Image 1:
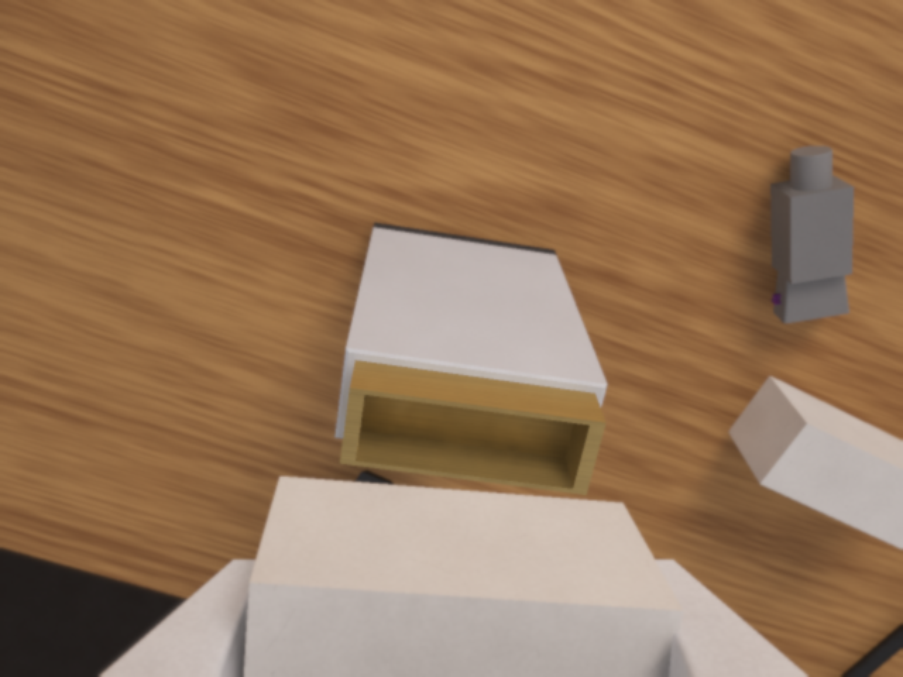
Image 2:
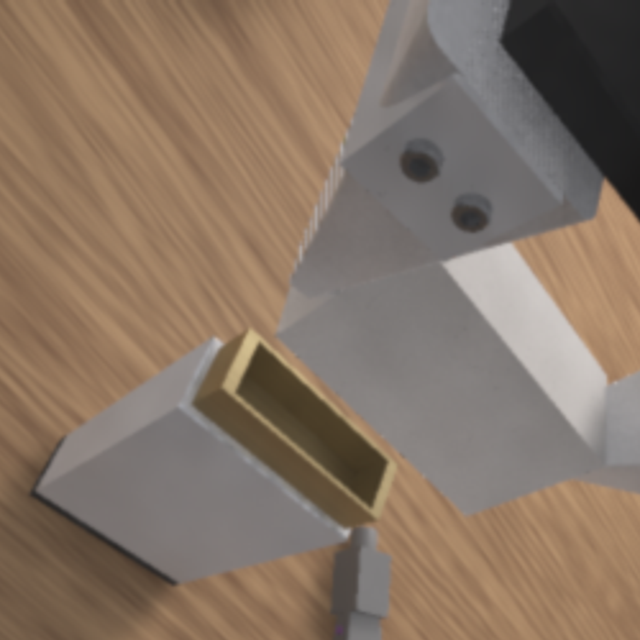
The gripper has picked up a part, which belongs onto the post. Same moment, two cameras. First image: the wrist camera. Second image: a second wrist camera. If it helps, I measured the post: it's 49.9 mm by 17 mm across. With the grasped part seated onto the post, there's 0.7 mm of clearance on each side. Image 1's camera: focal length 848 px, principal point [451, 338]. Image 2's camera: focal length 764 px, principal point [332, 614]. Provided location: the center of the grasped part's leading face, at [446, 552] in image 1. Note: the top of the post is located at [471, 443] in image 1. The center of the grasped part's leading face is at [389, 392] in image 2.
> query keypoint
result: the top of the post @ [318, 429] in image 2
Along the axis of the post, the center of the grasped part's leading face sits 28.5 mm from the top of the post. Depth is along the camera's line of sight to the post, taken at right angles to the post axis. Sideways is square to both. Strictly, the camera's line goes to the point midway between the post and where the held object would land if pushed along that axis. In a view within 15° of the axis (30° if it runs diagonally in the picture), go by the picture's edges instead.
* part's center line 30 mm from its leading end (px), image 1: [460, 670]
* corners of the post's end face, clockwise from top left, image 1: [349, 387], [606, 422], [586, 495], [339, 463]
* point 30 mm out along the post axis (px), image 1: [478, 539]
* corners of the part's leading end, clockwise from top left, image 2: [301, 248], [475, 433], [465, 516], [273, 336]
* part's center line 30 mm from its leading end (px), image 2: [525, 320]
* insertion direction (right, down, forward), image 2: [-0.66, 0.10, 0.74]
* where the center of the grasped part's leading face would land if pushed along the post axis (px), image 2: [297, 432]
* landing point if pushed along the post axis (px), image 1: [444, 459]
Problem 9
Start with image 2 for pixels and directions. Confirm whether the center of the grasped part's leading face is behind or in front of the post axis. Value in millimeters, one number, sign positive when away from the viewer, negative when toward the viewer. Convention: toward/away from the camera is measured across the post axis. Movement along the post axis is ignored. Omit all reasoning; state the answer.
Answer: -6.4
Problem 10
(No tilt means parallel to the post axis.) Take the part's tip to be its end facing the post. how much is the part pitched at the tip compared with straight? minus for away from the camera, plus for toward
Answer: +8.0°
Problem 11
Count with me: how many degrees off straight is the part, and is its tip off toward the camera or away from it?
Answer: 8.0 degrees, toward the camera.
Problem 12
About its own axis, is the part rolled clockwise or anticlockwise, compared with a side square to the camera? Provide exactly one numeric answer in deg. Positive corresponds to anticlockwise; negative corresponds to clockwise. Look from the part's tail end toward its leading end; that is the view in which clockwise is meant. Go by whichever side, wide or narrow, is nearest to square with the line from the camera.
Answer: 34.1
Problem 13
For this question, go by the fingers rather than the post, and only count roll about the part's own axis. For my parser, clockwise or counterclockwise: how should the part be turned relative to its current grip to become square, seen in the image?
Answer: counterclockwise
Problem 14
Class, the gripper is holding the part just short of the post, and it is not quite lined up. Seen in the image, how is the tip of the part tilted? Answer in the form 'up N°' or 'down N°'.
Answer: down 3.4°
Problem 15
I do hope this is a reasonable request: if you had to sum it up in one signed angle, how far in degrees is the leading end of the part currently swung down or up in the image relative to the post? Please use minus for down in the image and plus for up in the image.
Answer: -3.4°
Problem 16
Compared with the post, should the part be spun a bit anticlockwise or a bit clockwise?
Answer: clockwise
